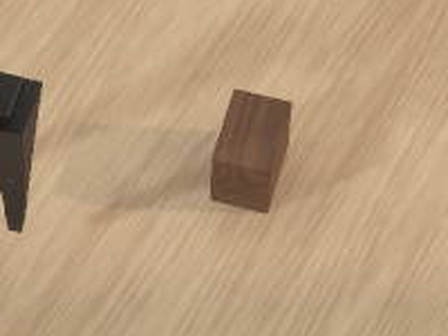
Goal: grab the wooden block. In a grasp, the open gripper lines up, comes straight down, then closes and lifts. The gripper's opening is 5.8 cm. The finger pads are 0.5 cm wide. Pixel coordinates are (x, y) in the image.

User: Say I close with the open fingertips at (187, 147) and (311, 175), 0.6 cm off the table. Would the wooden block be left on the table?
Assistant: No
